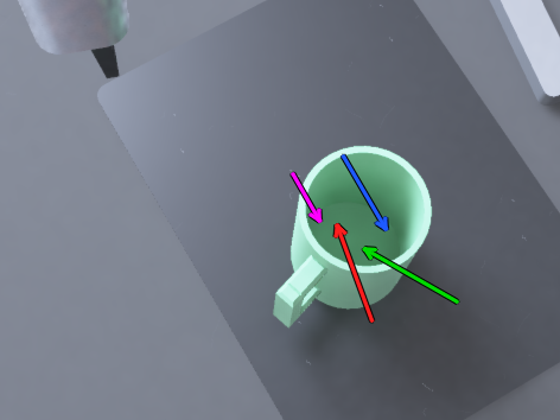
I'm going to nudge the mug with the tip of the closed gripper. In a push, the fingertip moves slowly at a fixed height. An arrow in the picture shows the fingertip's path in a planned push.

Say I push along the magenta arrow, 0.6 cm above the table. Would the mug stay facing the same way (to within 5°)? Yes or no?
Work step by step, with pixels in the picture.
The push goes from [292, 174] to [319, 220].
In the picture, it goes mostly down.
The center of mass is at [347, 243]. Projected to the push's height, it's at [341, 258].
The push's line passes through the center of mass.
Pushing down, through the center of mass, slides it with almost no turn.
Answer: Yes
